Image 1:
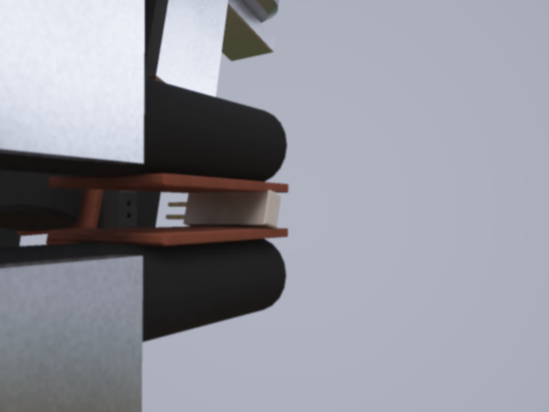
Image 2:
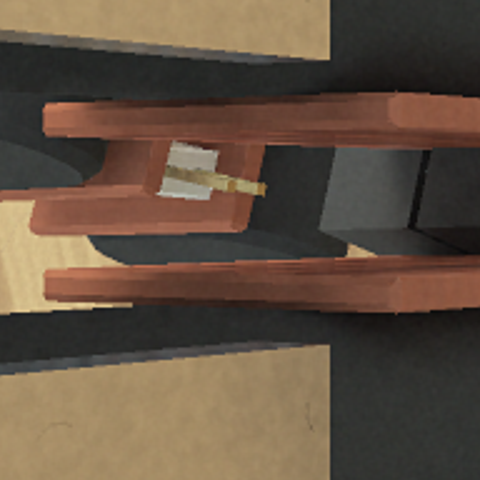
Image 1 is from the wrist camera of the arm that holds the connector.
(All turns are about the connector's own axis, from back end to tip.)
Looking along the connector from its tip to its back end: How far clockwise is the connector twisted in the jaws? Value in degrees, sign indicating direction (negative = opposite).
-13.3
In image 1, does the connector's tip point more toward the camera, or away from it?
Away
